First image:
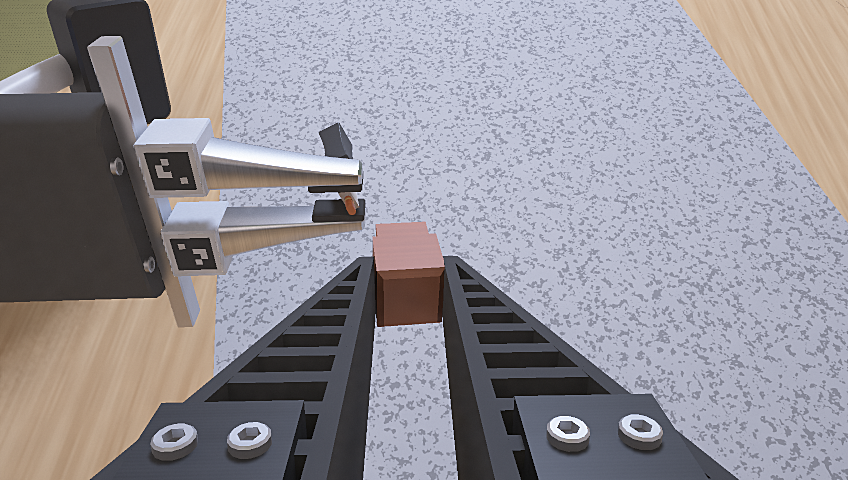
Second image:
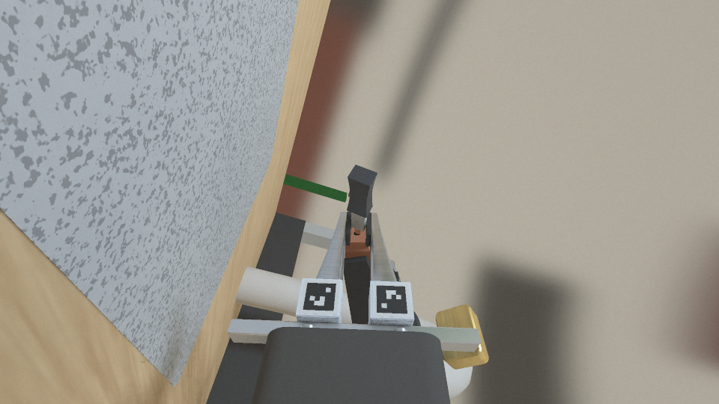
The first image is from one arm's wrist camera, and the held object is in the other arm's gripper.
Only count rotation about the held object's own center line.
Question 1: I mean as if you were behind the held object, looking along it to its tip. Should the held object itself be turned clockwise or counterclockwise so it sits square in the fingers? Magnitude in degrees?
counterclockwise, 23°
